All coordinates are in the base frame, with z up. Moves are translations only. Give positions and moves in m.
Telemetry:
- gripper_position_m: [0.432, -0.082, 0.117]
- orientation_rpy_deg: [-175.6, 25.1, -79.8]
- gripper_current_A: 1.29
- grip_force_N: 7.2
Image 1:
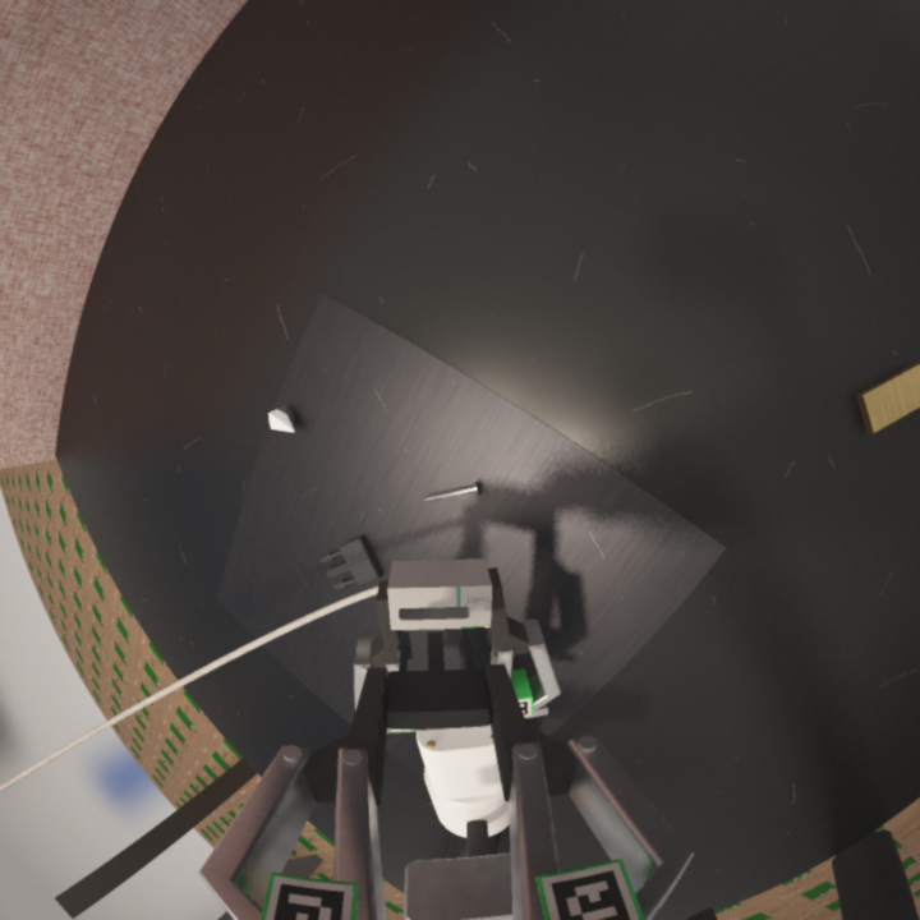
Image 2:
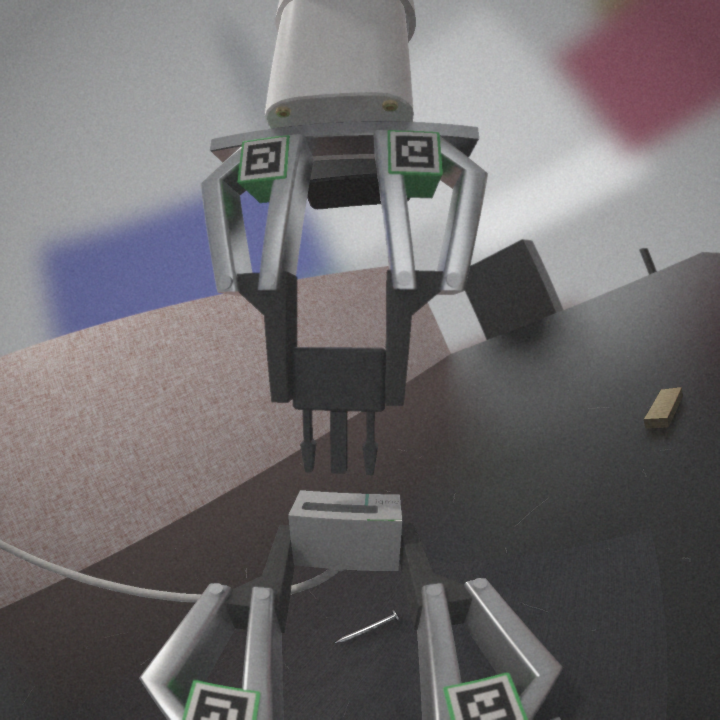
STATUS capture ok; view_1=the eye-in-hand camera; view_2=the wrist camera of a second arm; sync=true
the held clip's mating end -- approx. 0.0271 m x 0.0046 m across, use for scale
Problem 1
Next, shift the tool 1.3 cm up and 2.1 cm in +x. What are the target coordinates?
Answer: [0.453, -0.082, 0.130]
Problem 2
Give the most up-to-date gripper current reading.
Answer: 1.29 A
